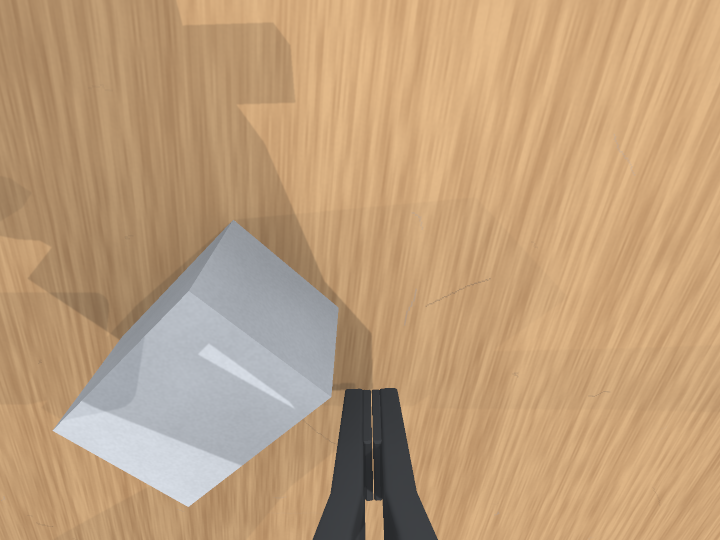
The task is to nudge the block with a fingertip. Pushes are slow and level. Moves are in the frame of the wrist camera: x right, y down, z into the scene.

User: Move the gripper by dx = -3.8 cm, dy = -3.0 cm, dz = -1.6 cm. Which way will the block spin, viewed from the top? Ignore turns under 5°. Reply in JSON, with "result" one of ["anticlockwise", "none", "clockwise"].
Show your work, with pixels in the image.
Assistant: The push goes from [371, 417] to [202, 306].
In the image, it goes mostly left.
The center of mass is at [210, 362]. Projected to the push's height, it's at [214, 355].
The push's line passes above the center of mass.
Pushing left, above the center of mass, turns it counterclockwise.
Answer: {"result": "anticlockwise"}

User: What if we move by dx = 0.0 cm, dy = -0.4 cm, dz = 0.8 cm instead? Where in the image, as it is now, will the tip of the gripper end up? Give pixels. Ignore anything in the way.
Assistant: [371, 393]

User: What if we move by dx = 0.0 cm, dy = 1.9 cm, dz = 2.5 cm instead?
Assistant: [369, 454]

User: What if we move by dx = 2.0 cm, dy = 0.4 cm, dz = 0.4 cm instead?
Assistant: [446, 428]

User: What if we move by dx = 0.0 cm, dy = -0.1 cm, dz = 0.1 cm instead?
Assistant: [371, 411]

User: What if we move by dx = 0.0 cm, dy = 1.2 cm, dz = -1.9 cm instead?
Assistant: [374, 499]
